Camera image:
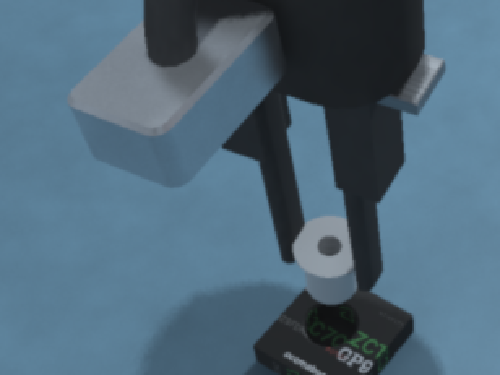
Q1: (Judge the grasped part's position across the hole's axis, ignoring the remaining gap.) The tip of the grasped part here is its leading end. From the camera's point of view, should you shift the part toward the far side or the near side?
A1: The near side
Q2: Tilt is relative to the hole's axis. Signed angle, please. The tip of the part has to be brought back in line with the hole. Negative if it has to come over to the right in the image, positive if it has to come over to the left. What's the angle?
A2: -2.5°
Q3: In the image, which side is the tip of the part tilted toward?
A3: Left
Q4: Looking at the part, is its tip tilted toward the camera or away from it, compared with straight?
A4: away
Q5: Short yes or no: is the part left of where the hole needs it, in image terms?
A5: No
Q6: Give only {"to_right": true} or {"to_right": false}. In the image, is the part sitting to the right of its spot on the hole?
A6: {"to_right": true}
